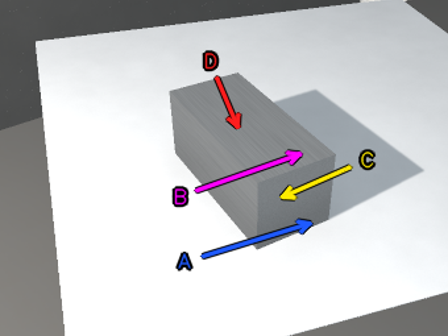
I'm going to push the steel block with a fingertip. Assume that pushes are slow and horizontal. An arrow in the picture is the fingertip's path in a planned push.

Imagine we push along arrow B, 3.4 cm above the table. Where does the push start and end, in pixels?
From (196, 190) to (299, 154)

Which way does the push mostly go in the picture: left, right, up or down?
right

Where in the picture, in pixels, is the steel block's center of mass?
(246, 153)

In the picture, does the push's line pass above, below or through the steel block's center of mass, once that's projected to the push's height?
Below it

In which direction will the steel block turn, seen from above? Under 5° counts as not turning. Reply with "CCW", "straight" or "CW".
CCW
